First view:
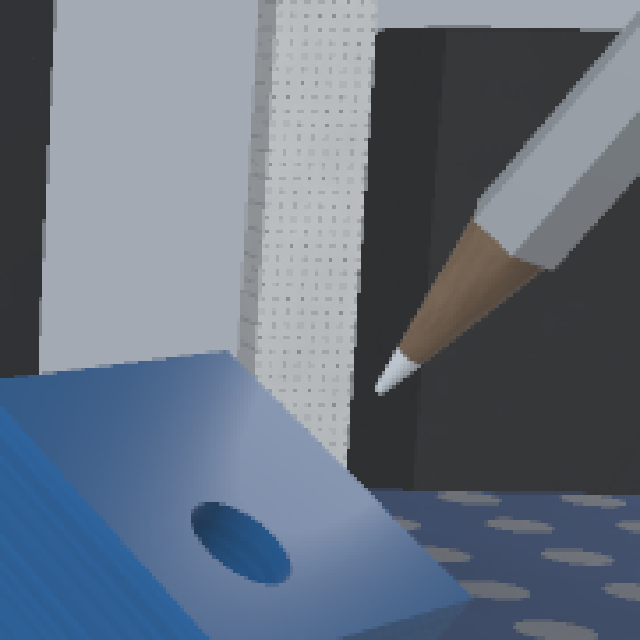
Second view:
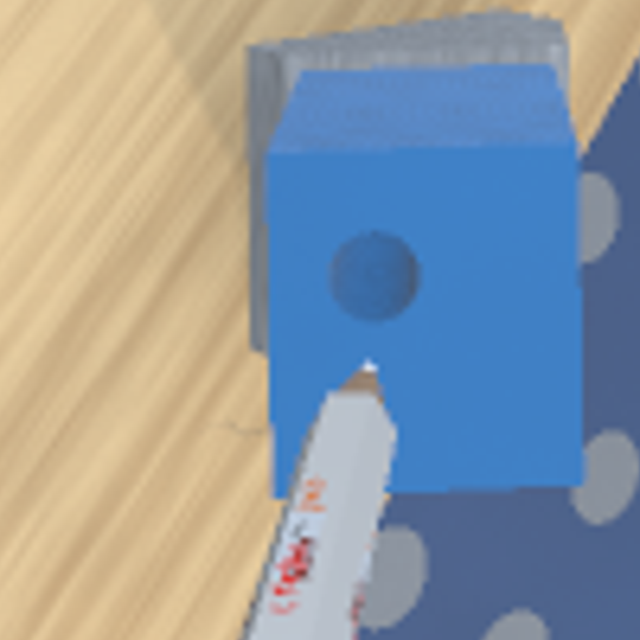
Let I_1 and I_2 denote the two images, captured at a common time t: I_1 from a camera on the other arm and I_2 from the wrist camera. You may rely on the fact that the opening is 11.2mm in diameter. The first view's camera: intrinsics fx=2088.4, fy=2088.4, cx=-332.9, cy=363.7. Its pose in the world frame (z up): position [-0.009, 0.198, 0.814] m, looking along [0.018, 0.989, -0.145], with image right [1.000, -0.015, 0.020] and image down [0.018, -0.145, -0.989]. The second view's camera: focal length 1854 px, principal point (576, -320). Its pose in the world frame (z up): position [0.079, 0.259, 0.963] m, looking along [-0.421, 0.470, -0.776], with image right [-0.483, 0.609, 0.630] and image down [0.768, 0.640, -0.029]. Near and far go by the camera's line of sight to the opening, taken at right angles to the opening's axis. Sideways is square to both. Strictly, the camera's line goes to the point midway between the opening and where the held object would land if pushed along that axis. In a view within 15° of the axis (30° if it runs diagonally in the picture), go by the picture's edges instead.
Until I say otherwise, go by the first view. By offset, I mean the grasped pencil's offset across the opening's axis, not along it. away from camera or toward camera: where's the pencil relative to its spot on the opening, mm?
away from camera, 3.9 mm

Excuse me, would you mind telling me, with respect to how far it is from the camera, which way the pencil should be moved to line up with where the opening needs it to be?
Nearer the camera

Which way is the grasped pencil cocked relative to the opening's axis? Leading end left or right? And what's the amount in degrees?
left, 2°

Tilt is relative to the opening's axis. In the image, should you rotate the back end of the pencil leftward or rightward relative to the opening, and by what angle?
Leftward, 2°
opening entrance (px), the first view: (241, 542)
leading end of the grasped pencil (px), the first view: (378, 391)
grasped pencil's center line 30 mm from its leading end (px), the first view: (590, 148)
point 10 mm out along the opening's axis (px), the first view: (297, 470)
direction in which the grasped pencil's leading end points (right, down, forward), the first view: [-0.41, 0.71, 0.58]
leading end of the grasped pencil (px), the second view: (369, 366)
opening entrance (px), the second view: (374, 277)
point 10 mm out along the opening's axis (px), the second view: (371, 302)
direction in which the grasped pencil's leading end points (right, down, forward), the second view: [-0.02, 0.03, 1.00]
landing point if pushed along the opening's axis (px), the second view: (376, 311)
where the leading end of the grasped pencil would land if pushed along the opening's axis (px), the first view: (264, 536)

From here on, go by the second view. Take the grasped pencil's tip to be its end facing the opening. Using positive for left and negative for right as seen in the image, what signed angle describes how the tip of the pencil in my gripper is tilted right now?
-3°

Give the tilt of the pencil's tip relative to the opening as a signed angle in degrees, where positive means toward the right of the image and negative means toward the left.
+3°
